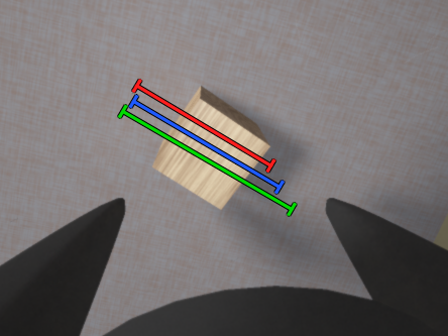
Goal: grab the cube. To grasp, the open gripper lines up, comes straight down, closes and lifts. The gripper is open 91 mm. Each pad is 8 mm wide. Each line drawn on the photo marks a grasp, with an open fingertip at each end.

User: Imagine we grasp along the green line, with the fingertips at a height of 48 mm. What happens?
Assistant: The fingers miss it, and close on air.
